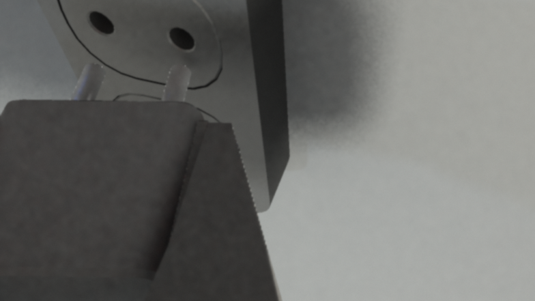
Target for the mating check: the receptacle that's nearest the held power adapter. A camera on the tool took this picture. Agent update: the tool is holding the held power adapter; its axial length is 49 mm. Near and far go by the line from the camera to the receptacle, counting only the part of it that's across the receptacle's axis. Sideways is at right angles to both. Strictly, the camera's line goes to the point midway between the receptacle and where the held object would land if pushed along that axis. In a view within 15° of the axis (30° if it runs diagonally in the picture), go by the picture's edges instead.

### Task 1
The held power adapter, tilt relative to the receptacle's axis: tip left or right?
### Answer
Left
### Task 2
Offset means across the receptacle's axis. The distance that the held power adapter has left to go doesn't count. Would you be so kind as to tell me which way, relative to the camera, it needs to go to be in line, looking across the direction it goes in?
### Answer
Toward the camera
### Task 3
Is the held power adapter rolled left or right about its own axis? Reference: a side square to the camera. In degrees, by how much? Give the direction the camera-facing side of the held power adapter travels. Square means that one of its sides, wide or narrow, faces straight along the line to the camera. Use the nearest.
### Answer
Left, 31°
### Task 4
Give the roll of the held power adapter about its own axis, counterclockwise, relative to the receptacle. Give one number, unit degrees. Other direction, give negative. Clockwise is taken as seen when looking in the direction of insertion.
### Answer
1
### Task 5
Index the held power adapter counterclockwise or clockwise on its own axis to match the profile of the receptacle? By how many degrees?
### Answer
Clockwise, 1°
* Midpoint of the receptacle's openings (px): (140, 31)
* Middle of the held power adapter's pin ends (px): (138, 69)
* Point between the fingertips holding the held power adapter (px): (112, 140)
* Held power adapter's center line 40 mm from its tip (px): (78, 237)
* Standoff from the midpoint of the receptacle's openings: 4.0 mm
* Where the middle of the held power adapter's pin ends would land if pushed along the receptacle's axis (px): (148, 58)
